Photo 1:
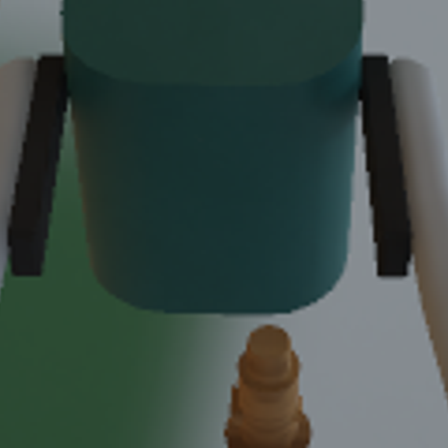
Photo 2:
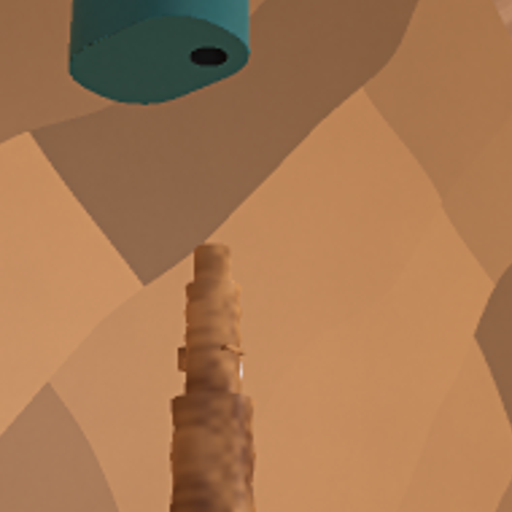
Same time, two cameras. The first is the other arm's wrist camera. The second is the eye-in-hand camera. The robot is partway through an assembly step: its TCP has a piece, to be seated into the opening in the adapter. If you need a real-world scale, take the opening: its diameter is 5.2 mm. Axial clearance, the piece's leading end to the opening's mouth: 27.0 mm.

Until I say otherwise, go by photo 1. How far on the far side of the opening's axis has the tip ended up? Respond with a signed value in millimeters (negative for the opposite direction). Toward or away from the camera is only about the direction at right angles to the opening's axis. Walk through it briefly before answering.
Photo 1: tip at (269, 341), opening at (284, 211)
Photo 2: tip at (213, 249), opening at (208, 56)
Let g be the gap along the axis, d the offset away from photo 1's camera, and s the offset to the right in photo 1
s ≈ -1.4 mm
In photo 1 it looks 14.7 mm out along the axis: 0.62 g - 0.78 d - 0.01 s = 14.7
In photo 2 it looks 24.6 mm out along the axis: 0.86 g + 0.39 d - 0.33 s = 24.6
Solving: g = 26.9 mm, d = 2.6 mm
Answer: 2.6
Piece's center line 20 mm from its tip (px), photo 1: (268, 431)
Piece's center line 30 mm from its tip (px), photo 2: (212, 481)
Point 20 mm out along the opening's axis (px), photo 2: (208, 190)
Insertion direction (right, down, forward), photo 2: [0.00, -0.97, 0.24]
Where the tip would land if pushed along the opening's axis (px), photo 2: (213, 67)
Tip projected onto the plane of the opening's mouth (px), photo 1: (270, 191)
